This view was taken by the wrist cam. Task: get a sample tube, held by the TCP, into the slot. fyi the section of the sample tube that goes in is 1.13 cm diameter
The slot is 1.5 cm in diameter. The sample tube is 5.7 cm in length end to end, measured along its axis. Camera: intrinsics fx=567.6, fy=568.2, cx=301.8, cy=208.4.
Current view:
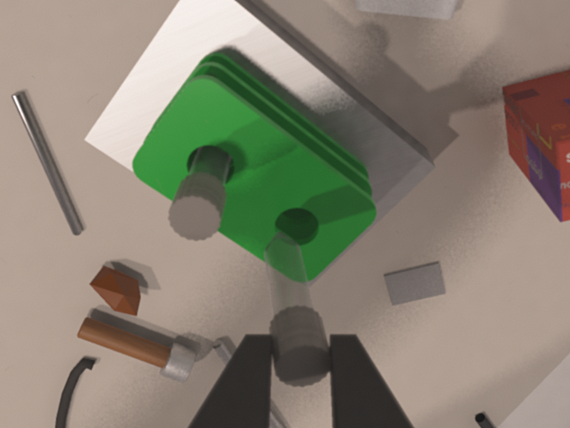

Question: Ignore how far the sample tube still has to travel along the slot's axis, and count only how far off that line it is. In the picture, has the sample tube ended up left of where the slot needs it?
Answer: Yes
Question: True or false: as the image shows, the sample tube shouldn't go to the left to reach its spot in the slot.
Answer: True
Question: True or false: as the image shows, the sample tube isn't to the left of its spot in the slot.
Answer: False
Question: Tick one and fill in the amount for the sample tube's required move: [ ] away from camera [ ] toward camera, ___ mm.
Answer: Away from camera, 1.0 mm
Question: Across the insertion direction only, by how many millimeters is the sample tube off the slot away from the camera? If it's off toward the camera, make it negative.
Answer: -1.0 mm
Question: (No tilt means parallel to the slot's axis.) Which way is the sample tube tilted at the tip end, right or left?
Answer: Left
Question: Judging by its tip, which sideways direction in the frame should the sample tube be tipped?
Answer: Right
